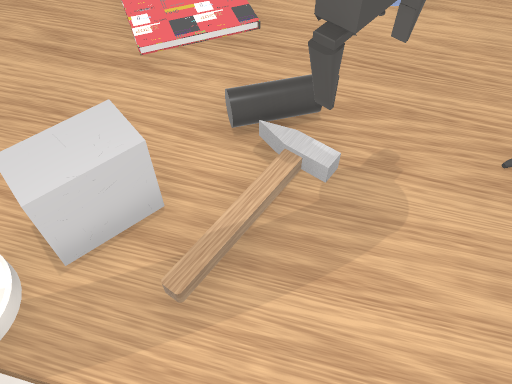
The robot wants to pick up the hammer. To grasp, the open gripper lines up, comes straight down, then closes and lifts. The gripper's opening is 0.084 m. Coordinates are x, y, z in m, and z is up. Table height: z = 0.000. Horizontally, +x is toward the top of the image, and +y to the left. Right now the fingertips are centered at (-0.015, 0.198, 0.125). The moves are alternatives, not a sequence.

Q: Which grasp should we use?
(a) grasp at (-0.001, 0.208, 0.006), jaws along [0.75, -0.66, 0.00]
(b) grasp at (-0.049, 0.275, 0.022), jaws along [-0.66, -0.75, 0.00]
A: (a)

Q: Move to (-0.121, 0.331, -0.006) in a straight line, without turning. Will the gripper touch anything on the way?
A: Yes

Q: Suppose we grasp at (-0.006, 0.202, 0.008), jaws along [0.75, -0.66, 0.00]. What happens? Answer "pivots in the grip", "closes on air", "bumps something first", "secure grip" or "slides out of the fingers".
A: secure grip

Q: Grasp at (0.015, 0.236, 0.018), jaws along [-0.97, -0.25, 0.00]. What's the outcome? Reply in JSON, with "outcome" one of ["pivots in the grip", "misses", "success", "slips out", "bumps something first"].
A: {"outcome": "bumps something first"}
